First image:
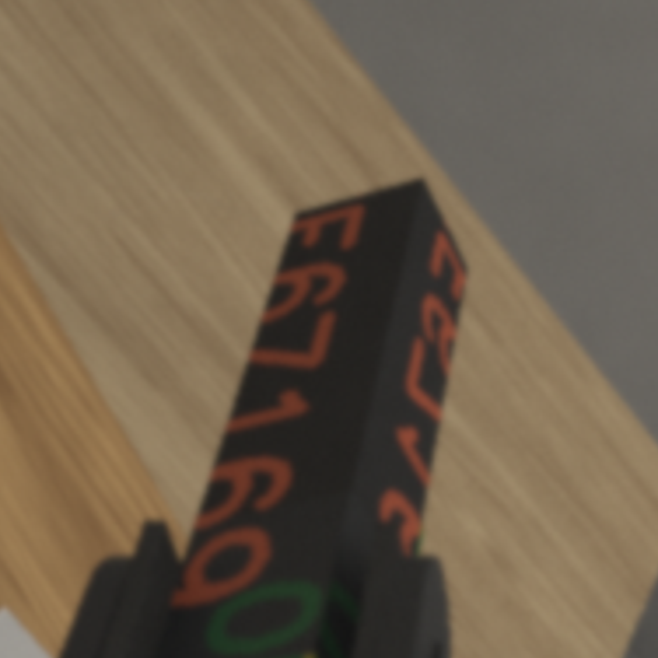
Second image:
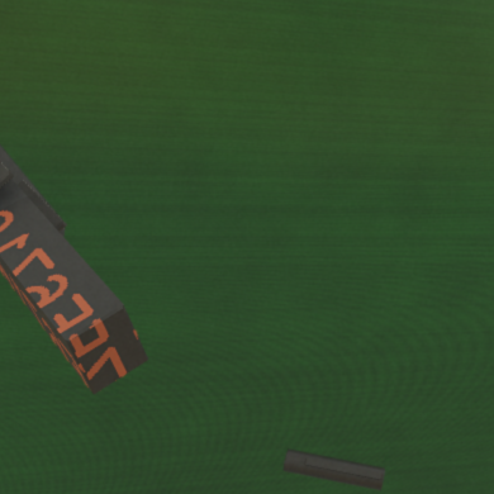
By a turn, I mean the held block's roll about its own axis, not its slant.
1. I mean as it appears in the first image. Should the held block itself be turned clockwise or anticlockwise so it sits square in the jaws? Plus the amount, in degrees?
17° clockwise

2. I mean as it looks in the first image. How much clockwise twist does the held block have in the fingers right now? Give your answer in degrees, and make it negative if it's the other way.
-17

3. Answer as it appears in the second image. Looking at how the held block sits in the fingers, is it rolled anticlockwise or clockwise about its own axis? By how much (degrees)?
17° clockwise

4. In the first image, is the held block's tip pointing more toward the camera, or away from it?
Away
